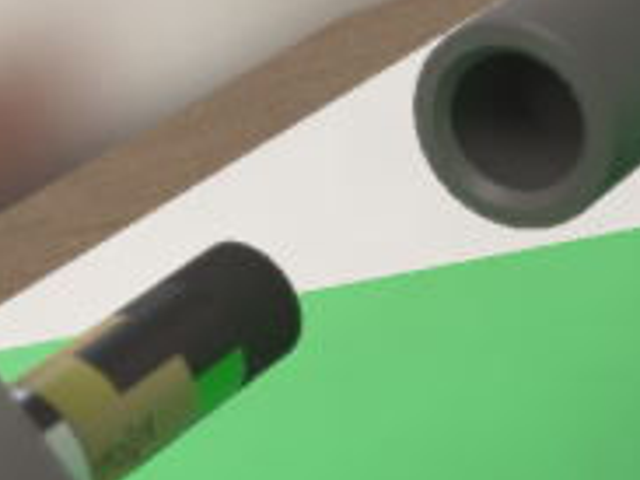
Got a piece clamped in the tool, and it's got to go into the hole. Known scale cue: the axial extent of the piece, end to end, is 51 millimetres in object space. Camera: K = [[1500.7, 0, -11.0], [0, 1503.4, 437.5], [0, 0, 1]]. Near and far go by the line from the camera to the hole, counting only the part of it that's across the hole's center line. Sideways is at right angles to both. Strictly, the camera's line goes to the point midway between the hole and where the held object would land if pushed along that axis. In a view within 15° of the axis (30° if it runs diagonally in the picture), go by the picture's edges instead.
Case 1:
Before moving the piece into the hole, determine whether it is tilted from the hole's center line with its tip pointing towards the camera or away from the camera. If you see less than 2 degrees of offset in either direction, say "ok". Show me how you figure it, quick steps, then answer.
If it were straight, the piece would be seen about 49° from end-on
It's seen about 49° from end-on
Its back end leans 49 - 49 = 0°
So: ok
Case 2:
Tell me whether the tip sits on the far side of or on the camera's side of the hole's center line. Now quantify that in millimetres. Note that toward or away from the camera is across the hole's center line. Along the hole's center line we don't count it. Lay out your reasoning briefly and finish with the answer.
Tip at (250, 299), hole at (507, 129)
Gap along the axis ≈ 25.1 mm
Pushed straight in, it lands at (385, 202)
Its miss has a component of 141.4 px away from the camera
Scale that way ≈ 7.26 px/mm
Offset = 141.4 / 7.26 = 19.5 mm
So: Far side, 19.5 mm
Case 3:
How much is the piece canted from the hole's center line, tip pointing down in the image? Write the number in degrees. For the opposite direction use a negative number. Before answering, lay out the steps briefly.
Tip at (250, 299)
20 mm back along its center line: (127, 388)
If it were straight, that would be at (127, 388)
The difference has a component of 0.0 px up in the image
At about 9.89 px/mm, that's 0.0 / 9.89 = 0.0 mm
Its back end leans asin(0.0 / 20) = 0° that way
So: 0
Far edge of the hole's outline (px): (459, 164)
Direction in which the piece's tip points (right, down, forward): [0.71, -0.50, 0.50]
